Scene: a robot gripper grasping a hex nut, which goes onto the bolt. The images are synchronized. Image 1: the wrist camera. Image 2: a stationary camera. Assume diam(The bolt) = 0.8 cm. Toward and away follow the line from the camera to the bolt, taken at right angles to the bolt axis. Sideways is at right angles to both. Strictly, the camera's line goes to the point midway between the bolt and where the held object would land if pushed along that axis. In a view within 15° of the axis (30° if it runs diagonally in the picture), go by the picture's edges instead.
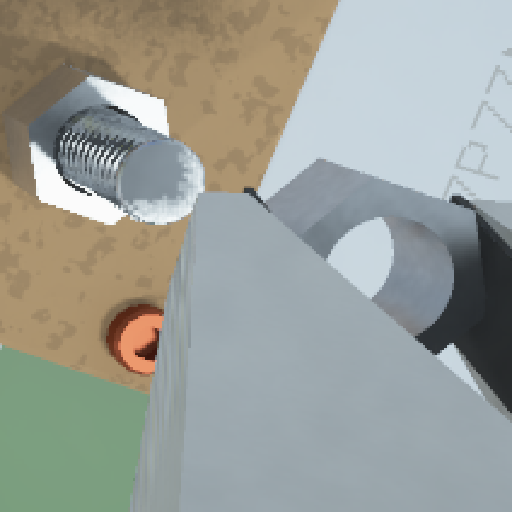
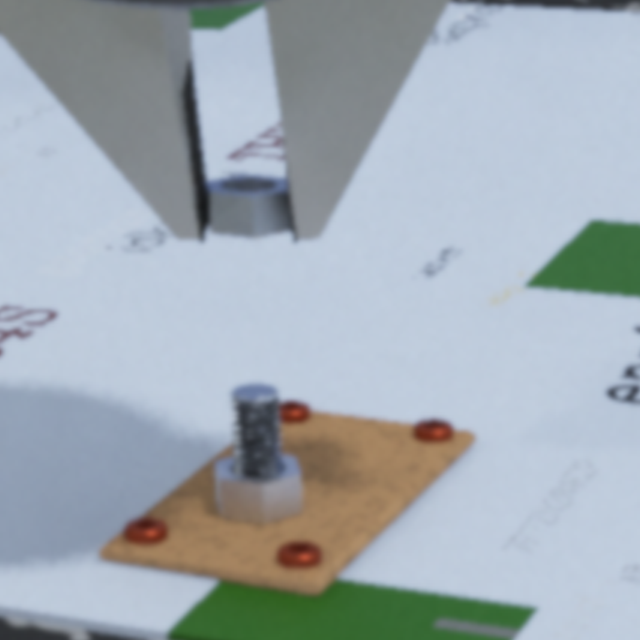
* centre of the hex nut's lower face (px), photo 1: [330, 255]
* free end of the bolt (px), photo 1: [162, 183]
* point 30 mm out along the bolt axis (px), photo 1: [356, 285]
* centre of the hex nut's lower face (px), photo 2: [249, 227]
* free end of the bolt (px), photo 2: [254, 391]
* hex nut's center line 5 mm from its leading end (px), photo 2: [249, 196]
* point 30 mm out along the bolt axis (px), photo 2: [247, 207]
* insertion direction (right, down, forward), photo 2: [0.05, 0.98, 0.21]
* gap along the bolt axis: 26.4 mm
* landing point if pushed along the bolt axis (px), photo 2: [255, 388]
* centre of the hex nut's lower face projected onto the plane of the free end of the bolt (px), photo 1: [164, 169]
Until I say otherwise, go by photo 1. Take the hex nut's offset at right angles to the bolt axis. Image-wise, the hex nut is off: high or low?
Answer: High
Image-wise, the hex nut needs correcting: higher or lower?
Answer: Lower
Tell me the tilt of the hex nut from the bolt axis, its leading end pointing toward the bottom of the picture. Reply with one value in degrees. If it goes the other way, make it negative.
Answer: 2
